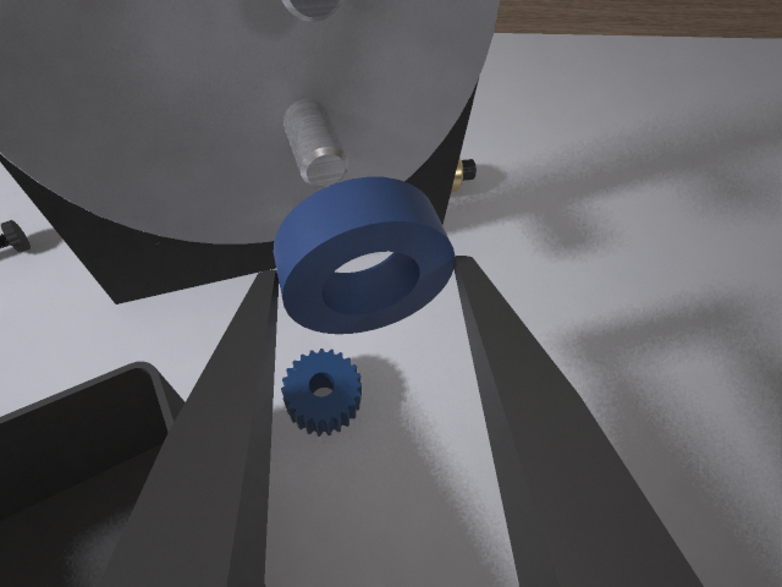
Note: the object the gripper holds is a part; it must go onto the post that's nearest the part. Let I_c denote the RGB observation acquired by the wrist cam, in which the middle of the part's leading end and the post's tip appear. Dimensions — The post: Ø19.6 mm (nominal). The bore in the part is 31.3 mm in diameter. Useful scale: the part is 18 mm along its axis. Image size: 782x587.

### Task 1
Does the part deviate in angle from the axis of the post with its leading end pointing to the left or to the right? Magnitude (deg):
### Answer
Right, 3 degrees
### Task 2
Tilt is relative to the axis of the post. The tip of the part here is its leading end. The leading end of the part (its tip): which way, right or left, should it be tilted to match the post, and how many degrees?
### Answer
Left, 3°
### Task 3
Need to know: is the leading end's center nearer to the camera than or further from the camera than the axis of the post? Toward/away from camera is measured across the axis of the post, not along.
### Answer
Nearer
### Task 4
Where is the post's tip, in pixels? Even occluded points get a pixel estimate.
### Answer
[326, 171]
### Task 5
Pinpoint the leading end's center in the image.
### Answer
[357, 242]
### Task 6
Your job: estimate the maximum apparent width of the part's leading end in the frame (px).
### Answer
166 px
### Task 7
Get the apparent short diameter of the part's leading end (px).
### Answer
110 px
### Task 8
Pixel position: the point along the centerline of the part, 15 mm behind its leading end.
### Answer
[369, 277]
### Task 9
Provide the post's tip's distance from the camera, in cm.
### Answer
18.2 cm
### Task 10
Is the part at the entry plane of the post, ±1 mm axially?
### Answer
No
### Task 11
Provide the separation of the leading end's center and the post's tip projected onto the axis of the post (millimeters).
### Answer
43.1 mm
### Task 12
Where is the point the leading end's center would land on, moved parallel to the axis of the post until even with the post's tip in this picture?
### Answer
[324, 159]
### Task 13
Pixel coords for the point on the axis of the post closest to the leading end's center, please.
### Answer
[358, 252]
